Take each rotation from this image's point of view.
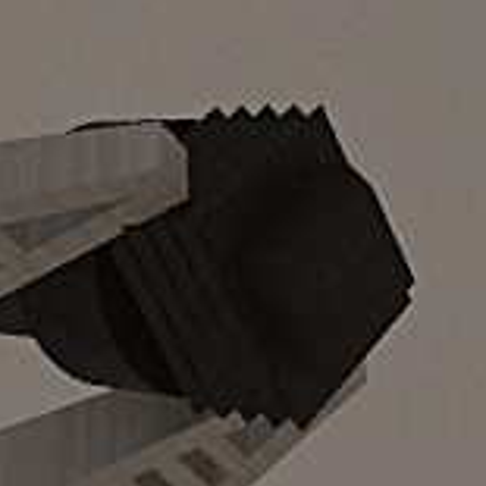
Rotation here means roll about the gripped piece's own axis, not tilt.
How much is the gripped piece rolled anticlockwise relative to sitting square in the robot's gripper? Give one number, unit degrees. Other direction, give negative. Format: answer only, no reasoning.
-19
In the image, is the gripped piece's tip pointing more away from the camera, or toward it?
Toward
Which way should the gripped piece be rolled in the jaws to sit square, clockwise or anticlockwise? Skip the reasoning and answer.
Anticlockwise
